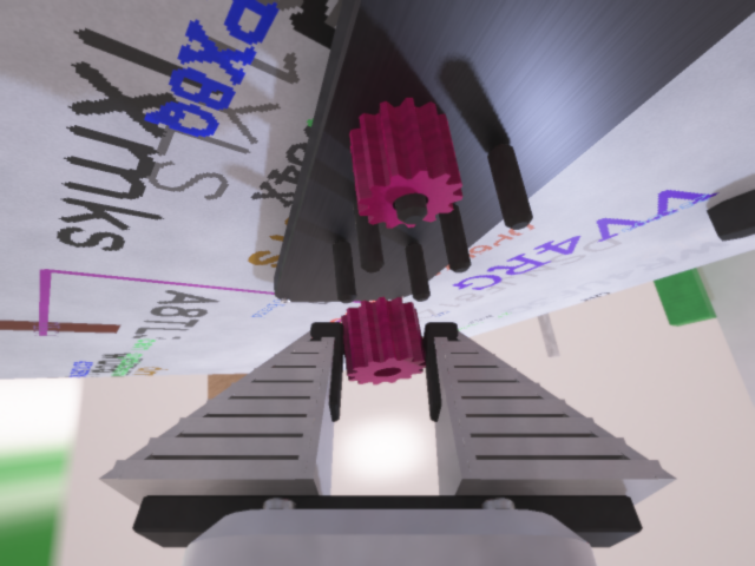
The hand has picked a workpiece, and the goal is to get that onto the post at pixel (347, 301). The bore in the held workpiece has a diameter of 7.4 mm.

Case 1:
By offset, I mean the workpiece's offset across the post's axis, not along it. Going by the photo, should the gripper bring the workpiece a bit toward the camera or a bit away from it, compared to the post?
A bit away from the camera, 10.8 mm.

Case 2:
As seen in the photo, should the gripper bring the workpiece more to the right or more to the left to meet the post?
It should bring it more to the left.

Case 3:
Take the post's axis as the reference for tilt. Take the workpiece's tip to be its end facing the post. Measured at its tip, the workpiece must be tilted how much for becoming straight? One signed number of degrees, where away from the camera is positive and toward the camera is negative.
-10°

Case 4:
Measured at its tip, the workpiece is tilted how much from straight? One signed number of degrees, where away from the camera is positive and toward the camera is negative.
+10°
